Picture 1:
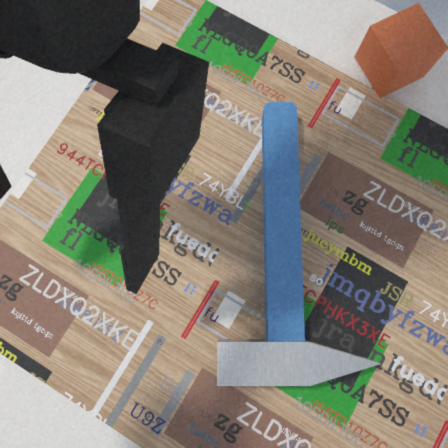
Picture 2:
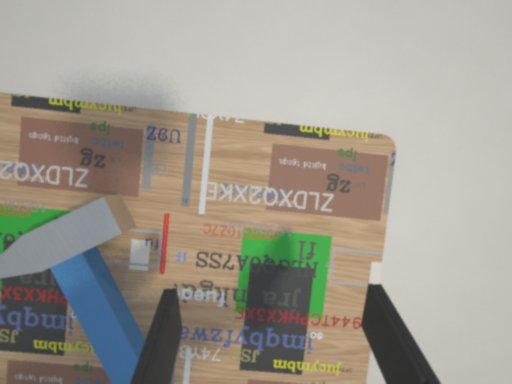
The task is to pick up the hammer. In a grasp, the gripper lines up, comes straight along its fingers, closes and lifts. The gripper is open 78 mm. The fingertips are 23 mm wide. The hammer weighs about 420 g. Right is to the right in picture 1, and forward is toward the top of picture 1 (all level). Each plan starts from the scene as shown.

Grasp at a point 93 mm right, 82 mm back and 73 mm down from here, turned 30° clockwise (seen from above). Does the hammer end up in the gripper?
Yes.

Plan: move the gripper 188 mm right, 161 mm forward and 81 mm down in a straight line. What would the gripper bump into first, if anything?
The cube
